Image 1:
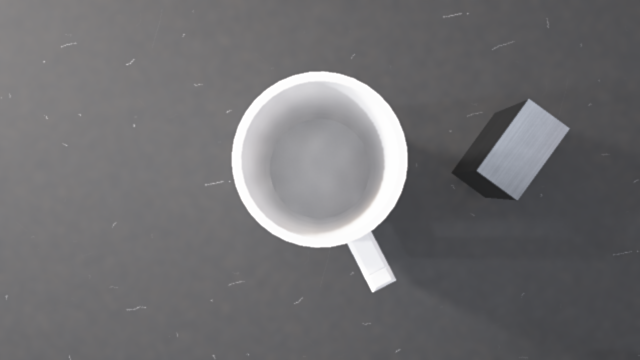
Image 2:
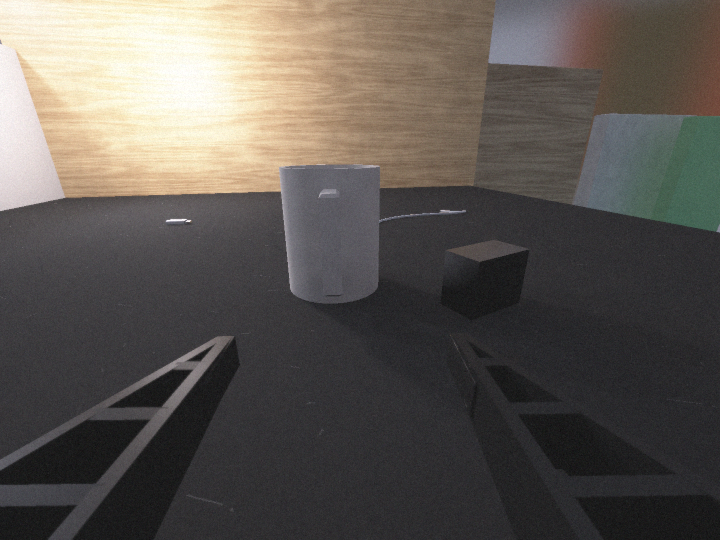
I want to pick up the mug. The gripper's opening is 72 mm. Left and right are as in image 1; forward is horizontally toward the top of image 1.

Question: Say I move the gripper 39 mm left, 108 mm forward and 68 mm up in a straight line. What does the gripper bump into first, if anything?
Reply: Nothing
